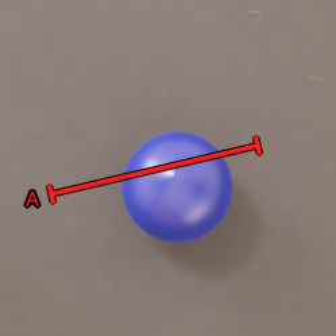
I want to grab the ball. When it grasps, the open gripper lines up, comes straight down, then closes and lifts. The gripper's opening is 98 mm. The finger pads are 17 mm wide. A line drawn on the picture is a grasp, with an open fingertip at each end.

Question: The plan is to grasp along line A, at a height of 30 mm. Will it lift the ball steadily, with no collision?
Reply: Yes.
